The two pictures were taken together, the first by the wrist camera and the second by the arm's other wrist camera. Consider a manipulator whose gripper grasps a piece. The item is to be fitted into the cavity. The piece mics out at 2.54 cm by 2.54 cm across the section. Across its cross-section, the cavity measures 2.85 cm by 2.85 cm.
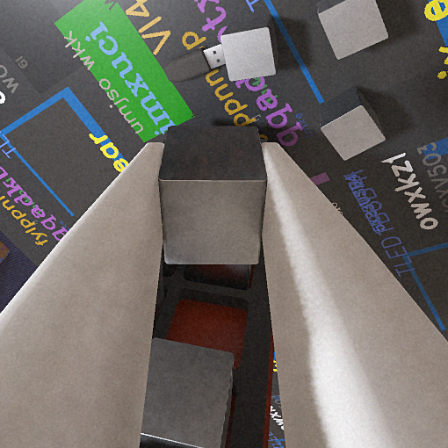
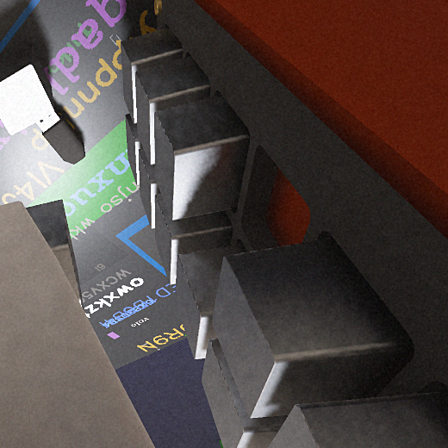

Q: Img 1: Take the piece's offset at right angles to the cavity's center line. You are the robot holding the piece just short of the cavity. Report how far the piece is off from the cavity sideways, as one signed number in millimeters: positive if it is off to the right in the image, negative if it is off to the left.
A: +1.6 mm
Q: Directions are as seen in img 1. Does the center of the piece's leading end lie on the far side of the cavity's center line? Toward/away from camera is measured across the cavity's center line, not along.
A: No
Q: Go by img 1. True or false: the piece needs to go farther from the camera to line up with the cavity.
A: True
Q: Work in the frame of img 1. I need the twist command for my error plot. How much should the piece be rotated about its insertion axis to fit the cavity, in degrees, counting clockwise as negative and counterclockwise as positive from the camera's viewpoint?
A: -11°
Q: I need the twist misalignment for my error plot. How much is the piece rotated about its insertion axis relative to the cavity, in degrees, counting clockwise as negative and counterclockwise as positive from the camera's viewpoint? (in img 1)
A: 11°
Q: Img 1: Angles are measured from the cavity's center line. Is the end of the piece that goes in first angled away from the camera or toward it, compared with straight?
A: away
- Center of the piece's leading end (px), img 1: (212, 230)
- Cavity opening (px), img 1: (206, 324)
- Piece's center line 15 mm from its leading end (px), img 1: (212, 190)
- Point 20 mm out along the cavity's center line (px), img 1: (206, 287)
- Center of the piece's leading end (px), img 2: (74, 259)
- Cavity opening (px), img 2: (269, 220)
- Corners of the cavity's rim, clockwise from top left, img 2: (257, 140), (313, 212), (280, 298), (240, 225)
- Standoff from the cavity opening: 49.6 mm
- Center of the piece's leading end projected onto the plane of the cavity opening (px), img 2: (277, 222)
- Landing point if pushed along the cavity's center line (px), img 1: (210, 334)
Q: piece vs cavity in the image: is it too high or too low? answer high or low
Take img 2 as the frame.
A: low
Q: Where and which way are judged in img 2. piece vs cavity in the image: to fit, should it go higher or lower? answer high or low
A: high
